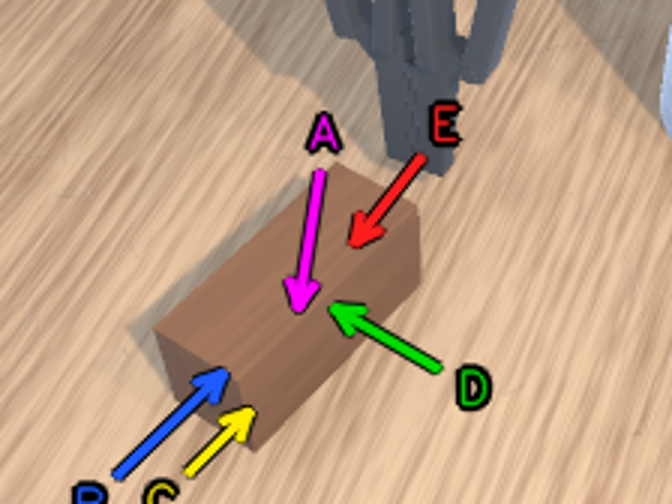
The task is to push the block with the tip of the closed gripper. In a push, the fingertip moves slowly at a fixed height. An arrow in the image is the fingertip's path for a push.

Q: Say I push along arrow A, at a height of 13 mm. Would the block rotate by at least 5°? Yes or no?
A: Yes
